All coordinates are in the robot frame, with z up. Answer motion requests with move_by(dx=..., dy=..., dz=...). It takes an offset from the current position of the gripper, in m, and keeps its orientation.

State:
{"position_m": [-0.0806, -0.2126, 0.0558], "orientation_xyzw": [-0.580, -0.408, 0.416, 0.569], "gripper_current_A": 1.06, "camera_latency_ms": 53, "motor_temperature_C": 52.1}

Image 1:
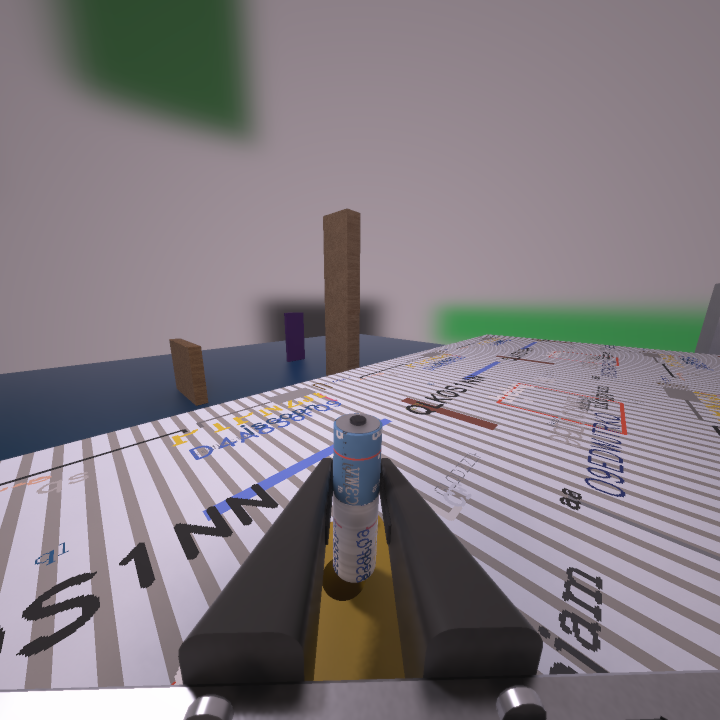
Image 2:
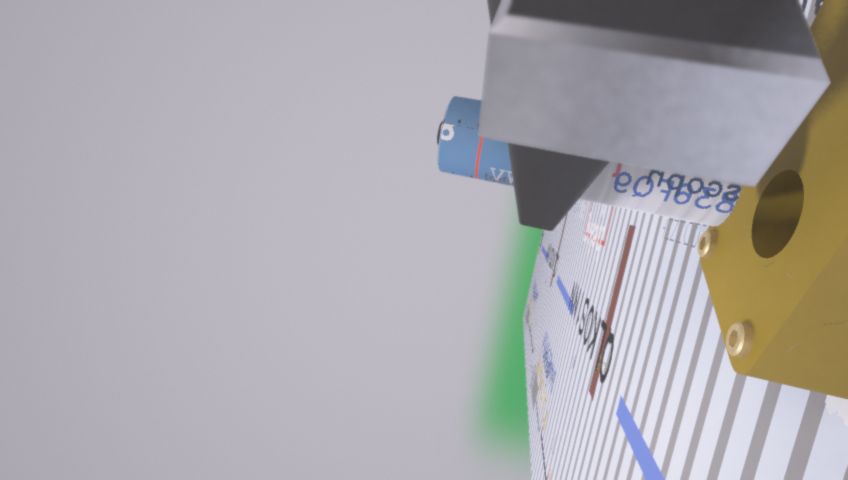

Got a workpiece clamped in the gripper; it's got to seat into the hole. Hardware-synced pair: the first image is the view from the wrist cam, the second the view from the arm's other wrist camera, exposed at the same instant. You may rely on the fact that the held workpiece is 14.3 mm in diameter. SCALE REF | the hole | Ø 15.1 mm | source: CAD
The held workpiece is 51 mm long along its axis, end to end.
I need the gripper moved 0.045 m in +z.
move_by(dx=0.0000, dy=0.0000, dz=0.0450)
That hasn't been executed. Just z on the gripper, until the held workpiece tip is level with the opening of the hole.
move_by(dx=0.0000, dy=0.0000, dz=-0.0077)
